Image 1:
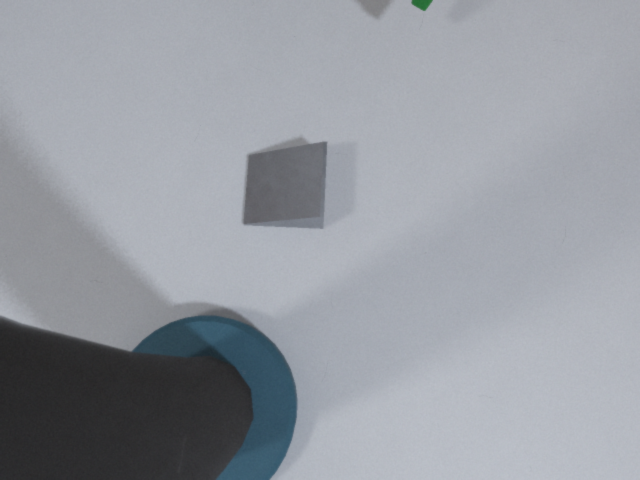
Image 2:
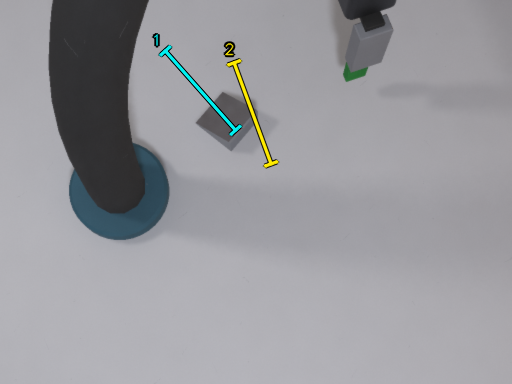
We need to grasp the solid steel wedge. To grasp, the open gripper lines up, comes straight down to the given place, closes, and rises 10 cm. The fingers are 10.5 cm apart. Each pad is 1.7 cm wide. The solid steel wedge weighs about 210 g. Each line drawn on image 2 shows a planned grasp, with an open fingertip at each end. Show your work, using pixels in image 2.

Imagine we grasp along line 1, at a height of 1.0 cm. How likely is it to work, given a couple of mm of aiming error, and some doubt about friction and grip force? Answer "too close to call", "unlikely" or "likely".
Open fingertips: (165, 50) and (235, 130)
Way in: a finger hits the solid steel wedge at (233, 137).
Answer: unlikely
